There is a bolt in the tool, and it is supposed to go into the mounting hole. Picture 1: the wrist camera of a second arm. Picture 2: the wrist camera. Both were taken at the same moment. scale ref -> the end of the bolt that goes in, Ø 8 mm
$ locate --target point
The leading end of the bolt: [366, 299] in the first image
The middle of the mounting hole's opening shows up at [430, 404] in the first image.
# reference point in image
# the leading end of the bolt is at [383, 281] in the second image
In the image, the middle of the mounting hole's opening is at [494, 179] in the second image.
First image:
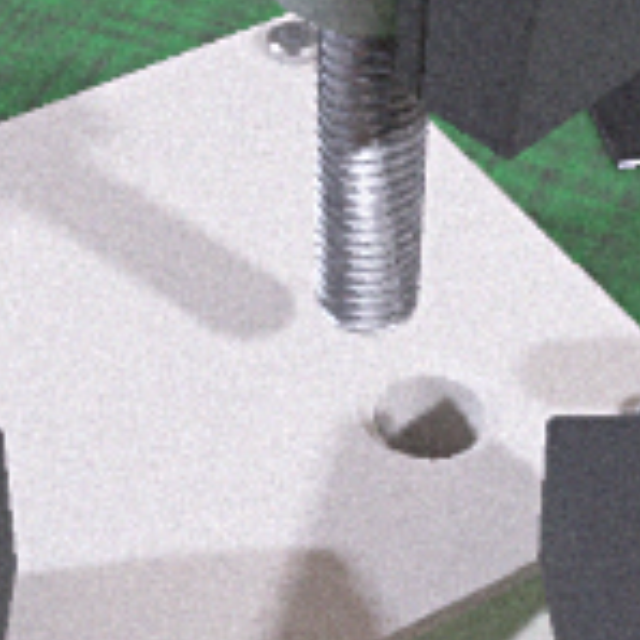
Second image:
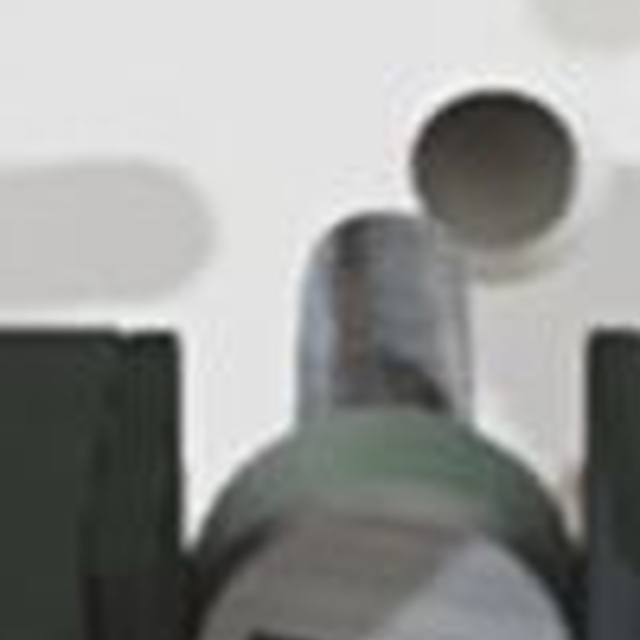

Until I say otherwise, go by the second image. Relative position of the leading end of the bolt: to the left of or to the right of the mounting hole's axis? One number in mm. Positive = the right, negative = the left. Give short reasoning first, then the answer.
Tip at [383, 281], mounting hole at [494, 179]
Gap along the axis ≈ 8.7 mm
Pushed straight in, it lands at [383, 213]
Its miss has a component of 111.9 px to the left
Scale that way ≈ 20.32 px/mm
Offset = 111.9 / 20.32 = 5.5 mm
Answer: -5.5
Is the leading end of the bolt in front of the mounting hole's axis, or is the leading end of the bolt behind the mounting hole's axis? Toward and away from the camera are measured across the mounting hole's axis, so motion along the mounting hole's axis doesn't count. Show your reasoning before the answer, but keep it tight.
The second image: tip at [383, 281], mounting hole at [494, 179]
The first image: tip at [366, 299], mounting hole at [430, 404]
Let g be the gap along the axis, d the offset away from the second image's camera, and s the offset to the right in the second image
s ≈ -5.5 mm
In the second image it looks 4.3 mm out along the axis: 0.36 g + 0.93 d + 0.04 s = 4.3
In the first image it looks 7.5 mm out along the axis: 0.67 g - 0.59 d - 0.45 s = 7.5
Solving: g = 8.8 mm, d = 1.5 mm
Answer: behind
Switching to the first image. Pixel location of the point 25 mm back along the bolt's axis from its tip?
[375, 35]
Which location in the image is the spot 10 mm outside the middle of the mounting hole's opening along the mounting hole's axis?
[436, 313]
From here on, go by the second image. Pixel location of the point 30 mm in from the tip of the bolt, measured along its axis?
[383, 579]
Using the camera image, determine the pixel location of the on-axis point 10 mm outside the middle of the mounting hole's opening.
[501, 255]
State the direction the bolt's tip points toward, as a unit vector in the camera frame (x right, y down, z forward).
[0.00, -0.39, 0.92]
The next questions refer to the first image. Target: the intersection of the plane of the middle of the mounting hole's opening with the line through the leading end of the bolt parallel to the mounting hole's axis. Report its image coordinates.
[364, 379]
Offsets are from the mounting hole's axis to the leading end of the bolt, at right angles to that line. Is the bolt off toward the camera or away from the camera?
away from the camera
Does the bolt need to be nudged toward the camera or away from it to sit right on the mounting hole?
Toward it
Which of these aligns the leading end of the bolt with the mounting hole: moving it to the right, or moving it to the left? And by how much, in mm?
right, 5.2 mm
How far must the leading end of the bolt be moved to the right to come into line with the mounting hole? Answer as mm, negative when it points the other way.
5.2
